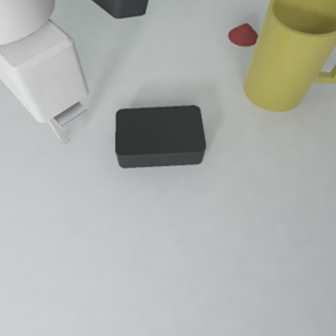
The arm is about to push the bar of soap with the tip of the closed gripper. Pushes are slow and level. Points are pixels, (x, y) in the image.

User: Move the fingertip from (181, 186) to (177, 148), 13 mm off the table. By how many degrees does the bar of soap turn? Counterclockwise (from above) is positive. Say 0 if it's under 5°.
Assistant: 14
